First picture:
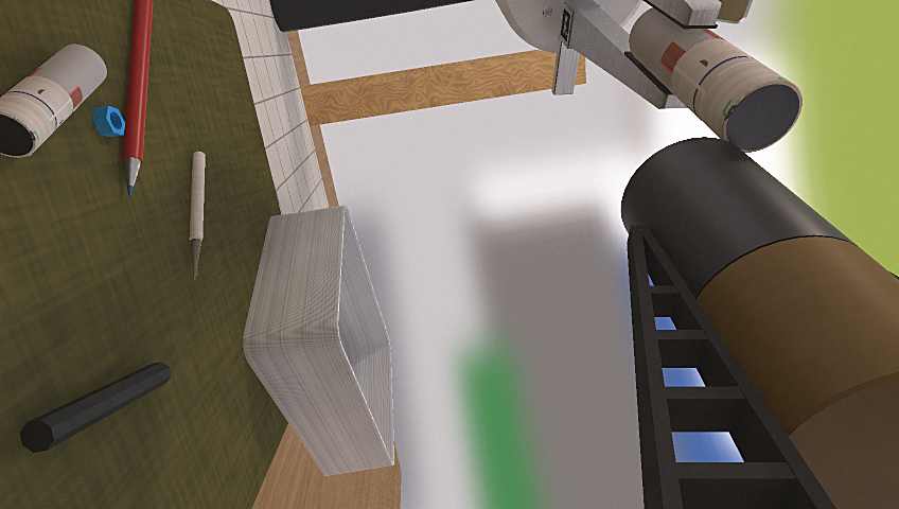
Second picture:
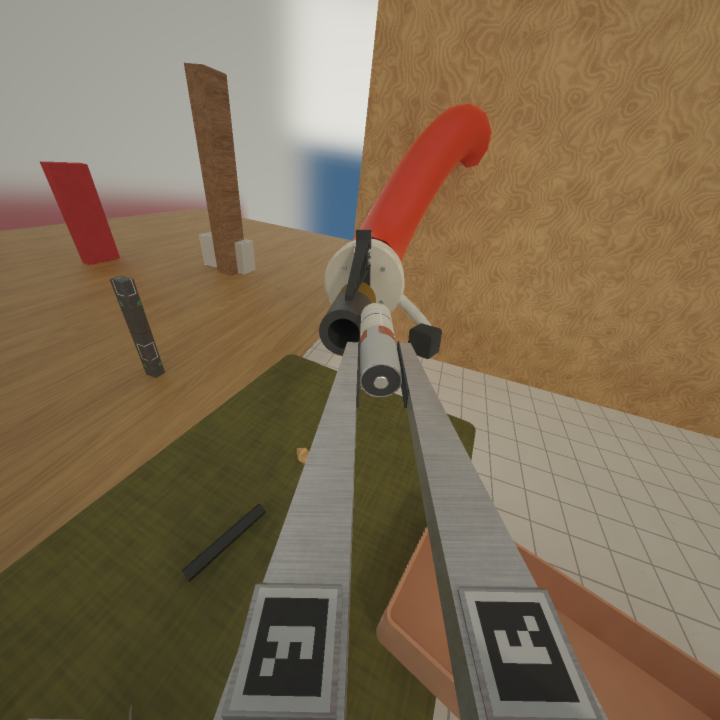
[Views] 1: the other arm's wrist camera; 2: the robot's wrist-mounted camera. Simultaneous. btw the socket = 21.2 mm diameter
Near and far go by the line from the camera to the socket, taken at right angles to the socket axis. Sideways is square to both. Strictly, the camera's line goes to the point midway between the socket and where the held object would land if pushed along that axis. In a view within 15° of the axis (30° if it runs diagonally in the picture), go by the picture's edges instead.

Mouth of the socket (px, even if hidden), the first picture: (685, 198)
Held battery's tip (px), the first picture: (762, 118)
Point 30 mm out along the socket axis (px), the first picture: (648, 151)
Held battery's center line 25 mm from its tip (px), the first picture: (712, 79)
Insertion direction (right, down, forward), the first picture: [0.00, 0.56, -0.83]
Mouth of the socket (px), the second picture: (343, 334)
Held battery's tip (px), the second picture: (375, 316)
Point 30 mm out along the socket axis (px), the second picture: (335, 355)
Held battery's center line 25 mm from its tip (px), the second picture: (377, 336)
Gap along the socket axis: 1.2 mm
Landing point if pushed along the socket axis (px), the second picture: (375, 316)
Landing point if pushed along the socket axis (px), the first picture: (765, 120)

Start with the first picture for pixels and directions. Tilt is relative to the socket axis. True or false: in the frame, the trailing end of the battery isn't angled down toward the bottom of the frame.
True

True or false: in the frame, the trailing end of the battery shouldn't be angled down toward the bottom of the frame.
False

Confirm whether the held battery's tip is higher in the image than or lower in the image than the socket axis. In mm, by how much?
24.2 mm higher

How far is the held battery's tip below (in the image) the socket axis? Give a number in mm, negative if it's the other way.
-24.2

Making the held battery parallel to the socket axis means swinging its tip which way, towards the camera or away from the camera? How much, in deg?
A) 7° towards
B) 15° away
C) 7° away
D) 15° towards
A
